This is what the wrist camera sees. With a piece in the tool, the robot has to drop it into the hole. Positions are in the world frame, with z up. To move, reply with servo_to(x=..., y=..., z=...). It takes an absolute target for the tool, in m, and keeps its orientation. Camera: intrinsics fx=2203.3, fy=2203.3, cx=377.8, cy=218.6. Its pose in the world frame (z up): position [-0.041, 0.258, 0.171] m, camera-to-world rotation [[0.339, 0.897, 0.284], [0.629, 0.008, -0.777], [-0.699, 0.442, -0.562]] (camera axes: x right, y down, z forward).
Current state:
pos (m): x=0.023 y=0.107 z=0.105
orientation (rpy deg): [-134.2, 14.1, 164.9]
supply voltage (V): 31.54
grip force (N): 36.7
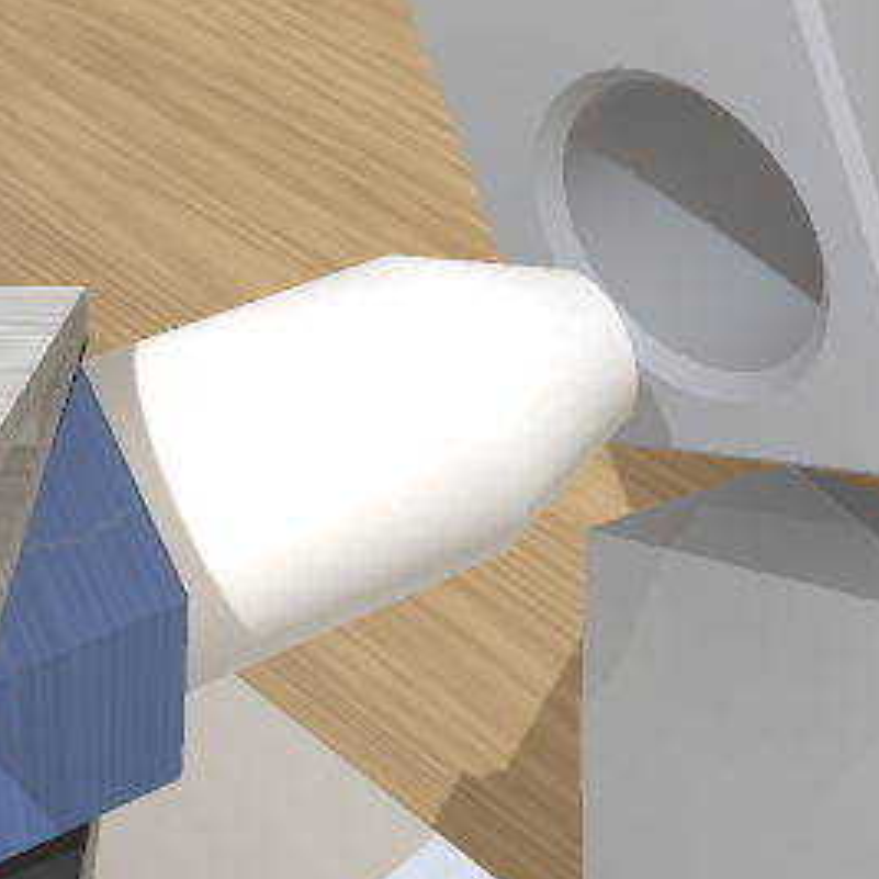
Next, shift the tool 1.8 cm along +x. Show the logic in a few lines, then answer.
Now at x=0.023 y=0.107 z=0.105
Move by x=0.018 y=0.000 z=0.000
x: 0.023 + 0.018 = 0.041
y: 0.107 + 0.000 = 0.107
z: 0.105 + 0.000 = 0.105
=> servo_to(x=0.041, y=0.107, z=0.105)

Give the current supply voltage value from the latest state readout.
31.54 V

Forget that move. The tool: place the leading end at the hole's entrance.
servo_to(x=0.018, y=0.110, z=0.094)
